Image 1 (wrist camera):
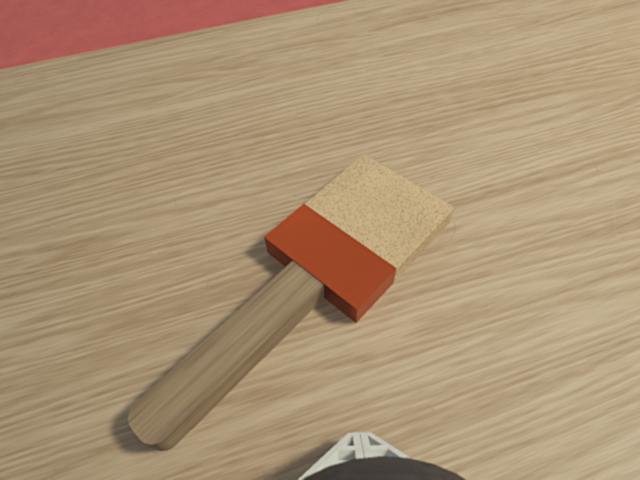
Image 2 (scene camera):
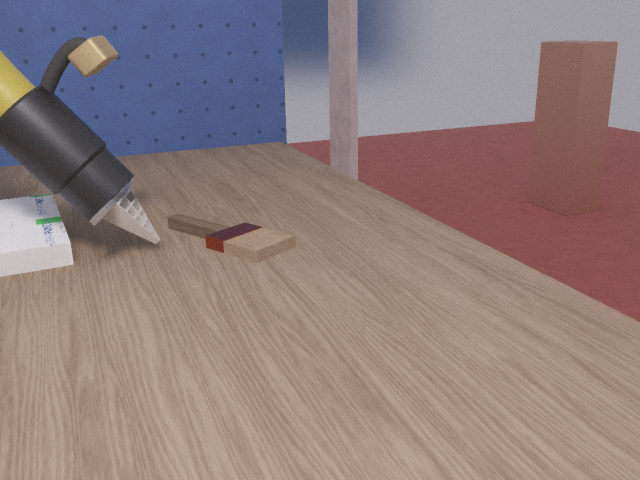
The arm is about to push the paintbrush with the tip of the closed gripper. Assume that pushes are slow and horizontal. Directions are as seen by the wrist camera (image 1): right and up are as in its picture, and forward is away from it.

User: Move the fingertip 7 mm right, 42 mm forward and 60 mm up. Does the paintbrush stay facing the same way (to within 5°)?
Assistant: No.

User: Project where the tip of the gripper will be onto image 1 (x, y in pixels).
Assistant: (365, 260)

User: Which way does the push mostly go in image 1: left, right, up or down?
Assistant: up

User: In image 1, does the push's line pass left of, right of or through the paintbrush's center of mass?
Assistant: Right of it
